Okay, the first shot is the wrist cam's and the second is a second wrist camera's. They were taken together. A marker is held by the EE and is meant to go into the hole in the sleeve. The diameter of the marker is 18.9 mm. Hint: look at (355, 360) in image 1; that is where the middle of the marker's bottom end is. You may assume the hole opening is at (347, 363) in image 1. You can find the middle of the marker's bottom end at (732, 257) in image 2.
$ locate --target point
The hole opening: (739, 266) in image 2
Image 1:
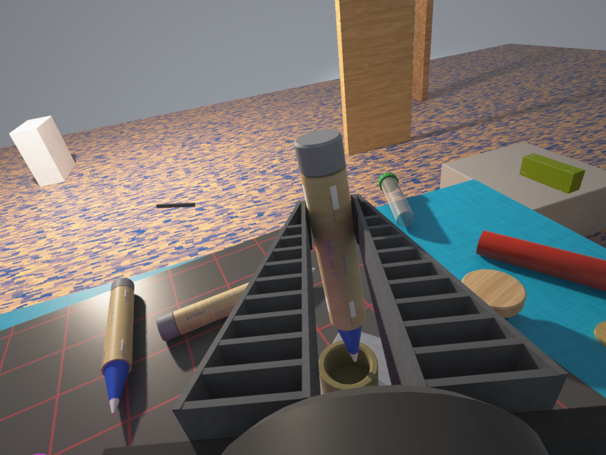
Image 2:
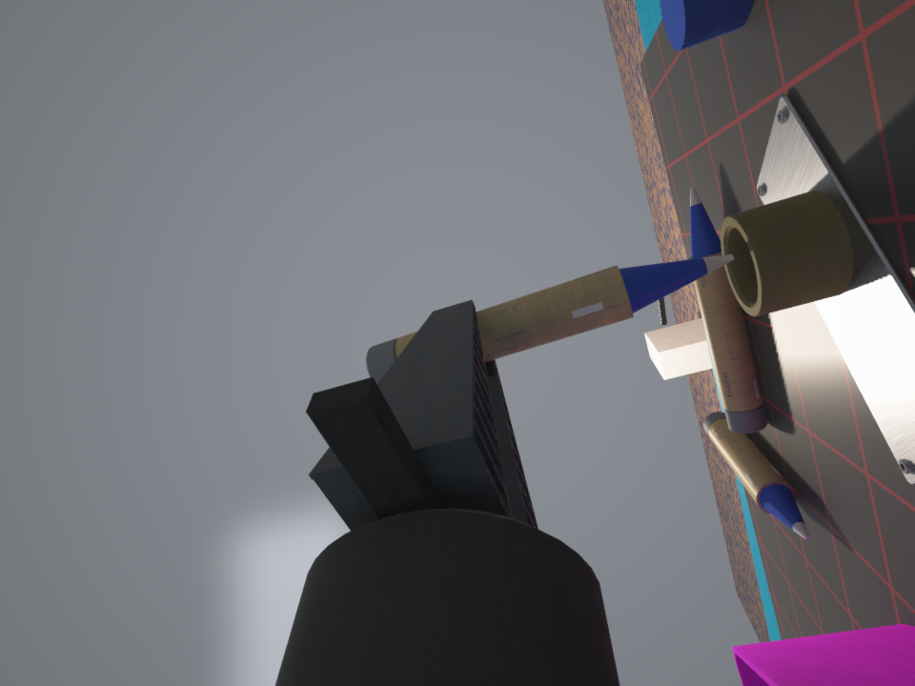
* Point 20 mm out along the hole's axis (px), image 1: (345, 340)
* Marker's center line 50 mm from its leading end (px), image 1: (344, 295)
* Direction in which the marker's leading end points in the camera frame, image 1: [0.19, 0.84, 0.51]
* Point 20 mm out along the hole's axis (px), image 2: (677, 284)
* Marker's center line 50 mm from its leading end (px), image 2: (582, 304)
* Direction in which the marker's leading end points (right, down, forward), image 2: [0.92, -0.29, -0.27]
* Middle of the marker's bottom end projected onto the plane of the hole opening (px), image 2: (738, 255)
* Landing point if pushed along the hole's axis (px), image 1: (355, 362)

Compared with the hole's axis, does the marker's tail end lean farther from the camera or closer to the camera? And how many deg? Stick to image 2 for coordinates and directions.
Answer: Farther, 3°

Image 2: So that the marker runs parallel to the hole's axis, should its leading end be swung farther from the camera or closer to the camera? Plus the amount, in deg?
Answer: Farther, 3°

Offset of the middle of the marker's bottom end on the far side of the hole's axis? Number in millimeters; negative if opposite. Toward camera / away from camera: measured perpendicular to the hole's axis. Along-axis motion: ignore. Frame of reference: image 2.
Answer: -2.4

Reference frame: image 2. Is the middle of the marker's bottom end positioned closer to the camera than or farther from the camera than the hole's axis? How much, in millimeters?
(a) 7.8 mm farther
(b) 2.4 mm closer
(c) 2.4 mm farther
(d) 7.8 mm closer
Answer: b
